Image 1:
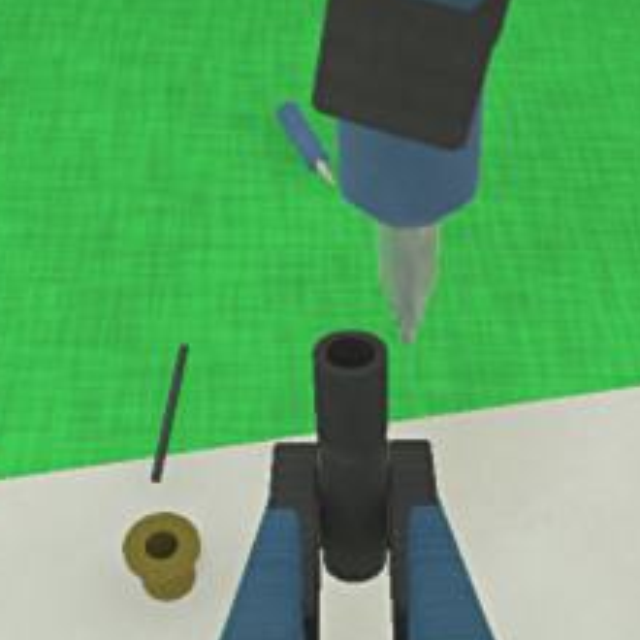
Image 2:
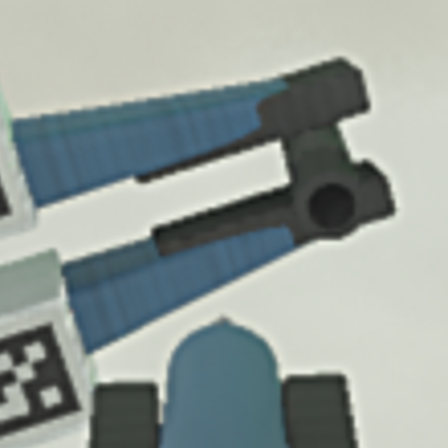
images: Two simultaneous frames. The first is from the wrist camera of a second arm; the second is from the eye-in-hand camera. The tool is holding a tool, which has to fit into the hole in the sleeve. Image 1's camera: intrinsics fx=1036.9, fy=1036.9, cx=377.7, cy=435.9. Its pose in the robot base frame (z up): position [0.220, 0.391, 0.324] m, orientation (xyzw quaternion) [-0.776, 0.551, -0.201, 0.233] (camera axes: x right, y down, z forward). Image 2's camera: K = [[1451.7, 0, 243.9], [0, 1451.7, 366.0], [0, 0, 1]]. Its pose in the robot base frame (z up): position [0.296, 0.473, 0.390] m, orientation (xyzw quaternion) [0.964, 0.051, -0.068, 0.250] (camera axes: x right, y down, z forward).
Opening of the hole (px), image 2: (331, 206)
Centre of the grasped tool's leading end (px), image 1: (407, 344)
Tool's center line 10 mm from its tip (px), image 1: (408, 244)
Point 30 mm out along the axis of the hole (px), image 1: (344, 68)
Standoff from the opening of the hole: 11.6 mm
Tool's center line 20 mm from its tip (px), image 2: (223, 394)
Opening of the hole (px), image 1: (350, 352)

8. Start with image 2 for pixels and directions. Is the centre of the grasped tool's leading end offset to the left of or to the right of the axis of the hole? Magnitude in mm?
Left, 13.3 mm
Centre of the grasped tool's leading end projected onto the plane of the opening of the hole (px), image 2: (221, 280)
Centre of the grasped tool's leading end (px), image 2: (223, 318)
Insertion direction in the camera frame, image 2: [-0.03, -0.39, 0.92]

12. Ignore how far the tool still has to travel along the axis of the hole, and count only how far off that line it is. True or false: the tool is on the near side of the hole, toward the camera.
False

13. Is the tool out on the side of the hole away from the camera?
Yes
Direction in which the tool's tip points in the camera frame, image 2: [-0.01, -0.38, 0.93]
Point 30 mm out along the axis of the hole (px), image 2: (360, 302)
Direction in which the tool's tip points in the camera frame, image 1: [0.01, 0.73, 0.69]
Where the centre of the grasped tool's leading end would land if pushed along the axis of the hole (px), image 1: (404, 443)

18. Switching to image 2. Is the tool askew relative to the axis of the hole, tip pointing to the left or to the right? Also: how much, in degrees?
Right, 1 degree
